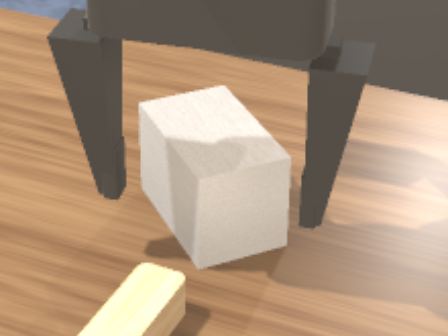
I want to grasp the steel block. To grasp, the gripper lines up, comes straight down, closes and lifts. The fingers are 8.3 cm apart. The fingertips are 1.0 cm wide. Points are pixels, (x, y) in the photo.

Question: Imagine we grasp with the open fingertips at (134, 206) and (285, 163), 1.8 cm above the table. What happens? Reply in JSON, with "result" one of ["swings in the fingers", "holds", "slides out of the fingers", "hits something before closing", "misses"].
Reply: {"result": "holds"}
